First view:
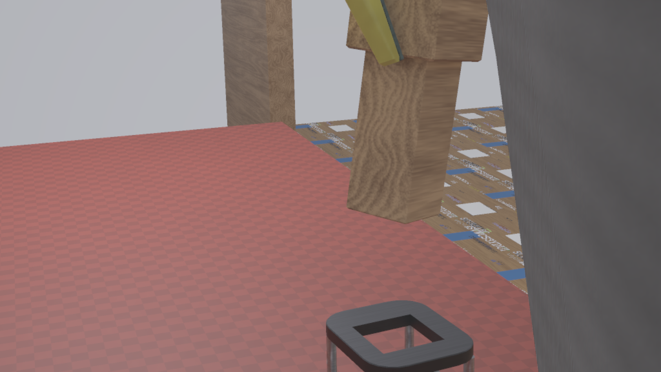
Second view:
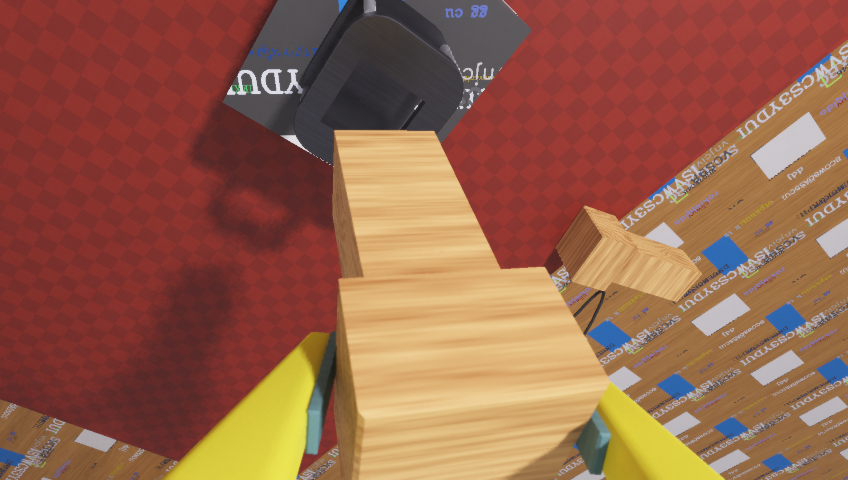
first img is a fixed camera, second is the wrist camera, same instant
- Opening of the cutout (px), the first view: [397, 333]
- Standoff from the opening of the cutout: 59.2 mm
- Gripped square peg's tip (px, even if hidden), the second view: [380, 172]
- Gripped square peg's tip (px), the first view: [393, 211]
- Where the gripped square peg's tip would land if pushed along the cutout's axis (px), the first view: [393, 330]
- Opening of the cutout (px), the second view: [372, 111]
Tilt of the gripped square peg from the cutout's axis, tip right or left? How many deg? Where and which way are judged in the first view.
7° left
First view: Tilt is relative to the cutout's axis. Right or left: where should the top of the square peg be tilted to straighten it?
left
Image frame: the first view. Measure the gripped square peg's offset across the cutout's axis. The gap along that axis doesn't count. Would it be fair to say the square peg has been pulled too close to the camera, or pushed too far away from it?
pushed
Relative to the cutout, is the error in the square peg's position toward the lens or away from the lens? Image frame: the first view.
Away from the lens
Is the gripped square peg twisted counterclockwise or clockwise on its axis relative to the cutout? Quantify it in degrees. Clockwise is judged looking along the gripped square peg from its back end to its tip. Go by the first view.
30° counterclockwise
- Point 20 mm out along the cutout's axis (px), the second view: [373, 131]
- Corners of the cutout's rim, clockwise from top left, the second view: [361, 57], [425, 102], [382, 159], [319, 121]
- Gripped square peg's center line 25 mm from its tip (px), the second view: [394, 218]
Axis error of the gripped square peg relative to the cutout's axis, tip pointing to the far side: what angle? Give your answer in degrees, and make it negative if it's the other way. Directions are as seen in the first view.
-5
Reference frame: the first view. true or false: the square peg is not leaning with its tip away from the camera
true
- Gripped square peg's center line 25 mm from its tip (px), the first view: [400, 158]
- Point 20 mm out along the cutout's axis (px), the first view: [397, 293]
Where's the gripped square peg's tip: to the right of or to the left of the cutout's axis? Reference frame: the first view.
Left
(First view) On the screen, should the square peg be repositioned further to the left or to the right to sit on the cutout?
It should be repositioned further to the right.
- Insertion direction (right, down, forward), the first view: [0.02, 0.96, 0.28]
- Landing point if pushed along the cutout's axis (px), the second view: [376, 105]
